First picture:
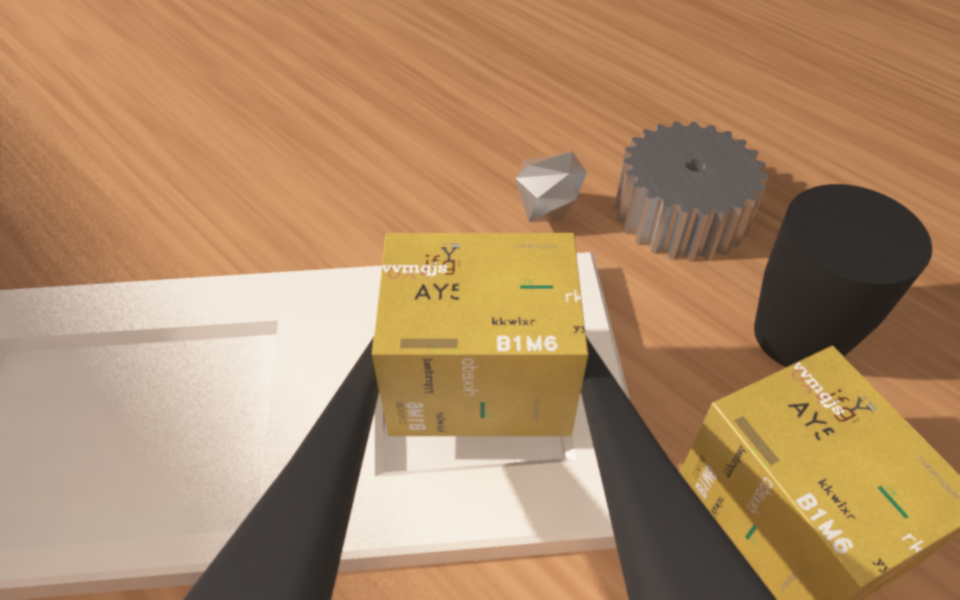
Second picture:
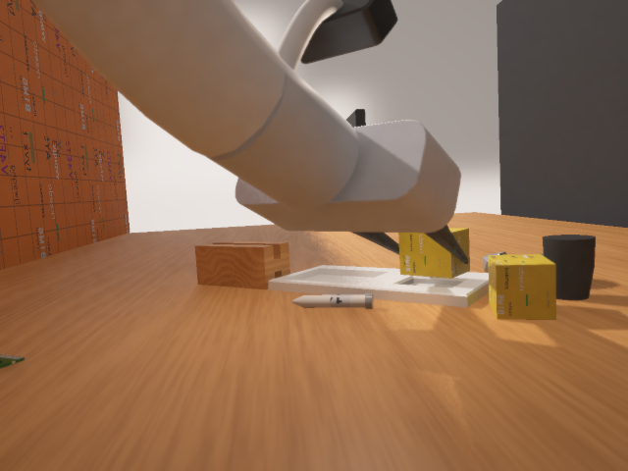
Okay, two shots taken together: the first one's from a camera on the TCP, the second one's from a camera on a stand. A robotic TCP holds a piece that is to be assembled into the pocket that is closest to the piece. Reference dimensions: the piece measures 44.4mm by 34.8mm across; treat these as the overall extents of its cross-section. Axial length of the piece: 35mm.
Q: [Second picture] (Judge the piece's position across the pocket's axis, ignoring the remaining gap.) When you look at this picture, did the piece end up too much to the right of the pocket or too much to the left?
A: right

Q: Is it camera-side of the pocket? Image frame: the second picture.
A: No.

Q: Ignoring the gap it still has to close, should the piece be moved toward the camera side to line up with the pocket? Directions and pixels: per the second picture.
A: Yes

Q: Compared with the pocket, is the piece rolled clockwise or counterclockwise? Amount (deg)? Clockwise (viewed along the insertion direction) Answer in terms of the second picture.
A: 5° clockwise

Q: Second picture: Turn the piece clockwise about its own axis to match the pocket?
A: No
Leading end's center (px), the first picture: (480, 376)
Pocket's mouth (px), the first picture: (469, 398)
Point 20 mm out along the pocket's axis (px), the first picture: (468, 354)
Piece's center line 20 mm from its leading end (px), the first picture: (480, 329)
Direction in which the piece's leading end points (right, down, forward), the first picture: [0.00, 0.63, 0.77]
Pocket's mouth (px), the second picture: (430, 281)
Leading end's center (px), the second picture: (435, 273)
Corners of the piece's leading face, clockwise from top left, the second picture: (400, 274), (420, 268), (470, 271), (451, 278)
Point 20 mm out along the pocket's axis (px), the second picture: (430, 256)
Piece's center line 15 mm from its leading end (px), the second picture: (434, 254)
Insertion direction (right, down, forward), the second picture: [0.06, 0.99, 0.09]
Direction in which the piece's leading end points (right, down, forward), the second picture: [0.06, 0.99, 0.09]
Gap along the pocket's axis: 6.4 mm
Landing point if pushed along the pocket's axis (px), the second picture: (435, 280)
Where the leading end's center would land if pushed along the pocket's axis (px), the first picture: (480, 390)
